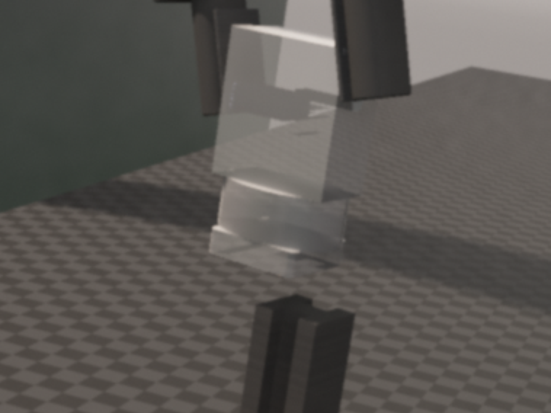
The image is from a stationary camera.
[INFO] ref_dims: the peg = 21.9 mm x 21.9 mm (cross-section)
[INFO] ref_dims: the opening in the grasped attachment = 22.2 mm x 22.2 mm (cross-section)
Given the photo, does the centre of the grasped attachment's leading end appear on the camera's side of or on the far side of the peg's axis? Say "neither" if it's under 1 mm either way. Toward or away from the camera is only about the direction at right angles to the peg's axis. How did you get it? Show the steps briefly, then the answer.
Bottom at (275, 259), peg at (306, 308)
Gap along the axis ≈ 11.7 mm
Pushed straight on, it lands at (270, 295)
Its miss has a component of 7.5 px away from the camera
Scale that way ≈ 0.91 px/mm
Offset = 7.5 / 0.91 = 8.2 mm
Final answer: Far side
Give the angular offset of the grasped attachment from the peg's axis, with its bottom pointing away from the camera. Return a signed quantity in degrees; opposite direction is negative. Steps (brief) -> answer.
If it were straight, the grasped attachment would be seen about 76° from end-on
It's seen about 76° from end-on
Its top leans 76 - 76 = 0°
Final answer: 0
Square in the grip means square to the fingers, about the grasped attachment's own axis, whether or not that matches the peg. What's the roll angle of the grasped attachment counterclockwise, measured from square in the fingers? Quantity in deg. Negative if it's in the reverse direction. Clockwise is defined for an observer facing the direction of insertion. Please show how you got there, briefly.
Across its bottom, its midline runs from (235, 246) to (317, 272)
Square in the fingers, that would run from (240, 246) to (312, 273)
So it's rolled about 9° counterclockwise
Final answer: 9
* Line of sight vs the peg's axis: 74°
